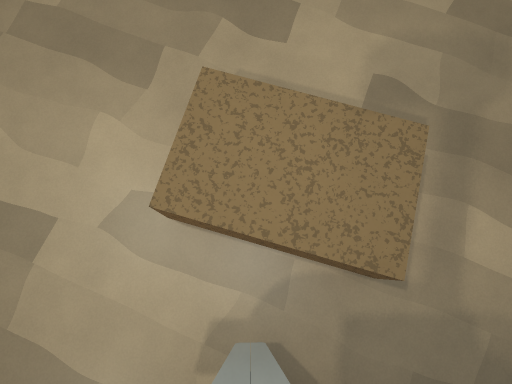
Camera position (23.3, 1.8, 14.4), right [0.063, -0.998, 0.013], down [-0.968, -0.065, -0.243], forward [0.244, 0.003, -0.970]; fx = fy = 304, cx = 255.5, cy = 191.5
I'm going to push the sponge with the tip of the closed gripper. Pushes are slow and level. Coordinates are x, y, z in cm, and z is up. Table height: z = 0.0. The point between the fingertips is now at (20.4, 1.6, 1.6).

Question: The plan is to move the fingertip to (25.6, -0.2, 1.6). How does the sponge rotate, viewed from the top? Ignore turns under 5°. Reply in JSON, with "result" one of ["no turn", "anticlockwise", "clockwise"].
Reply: {"result": "anticlockwise"}
